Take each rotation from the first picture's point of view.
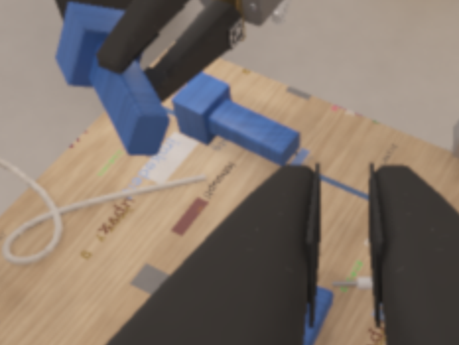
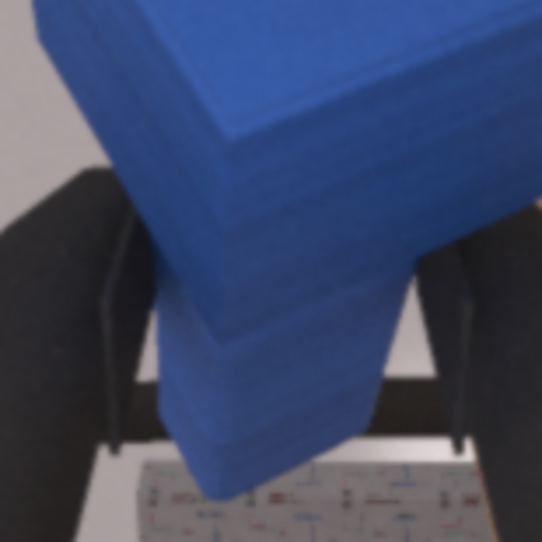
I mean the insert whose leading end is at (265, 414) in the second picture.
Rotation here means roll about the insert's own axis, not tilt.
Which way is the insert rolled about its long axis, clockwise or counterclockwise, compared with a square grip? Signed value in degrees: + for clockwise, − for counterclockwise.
29.4
